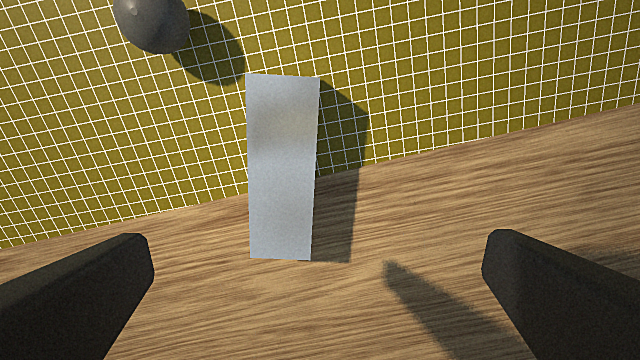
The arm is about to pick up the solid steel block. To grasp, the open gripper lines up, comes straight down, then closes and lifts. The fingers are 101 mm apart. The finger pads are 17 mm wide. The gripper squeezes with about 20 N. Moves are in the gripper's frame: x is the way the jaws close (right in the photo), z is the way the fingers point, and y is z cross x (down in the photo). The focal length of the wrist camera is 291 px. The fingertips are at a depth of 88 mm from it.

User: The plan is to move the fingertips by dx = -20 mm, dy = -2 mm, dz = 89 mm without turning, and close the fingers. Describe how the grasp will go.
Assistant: It's held firmly, and lifts cleanly.

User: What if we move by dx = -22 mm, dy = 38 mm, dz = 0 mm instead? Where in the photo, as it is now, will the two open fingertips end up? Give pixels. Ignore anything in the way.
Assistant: (109, 351) and (401, 347)

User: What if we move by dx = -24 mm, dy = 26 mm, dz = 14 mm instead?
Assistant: (122, 294) and (389, 291)

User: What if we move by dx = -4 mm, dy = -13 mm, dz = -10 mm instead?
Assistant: (103, 236) and (501, 232)

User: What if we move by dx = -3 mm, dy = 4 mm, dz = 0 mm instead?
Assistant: (143, 267) and (471, 264)
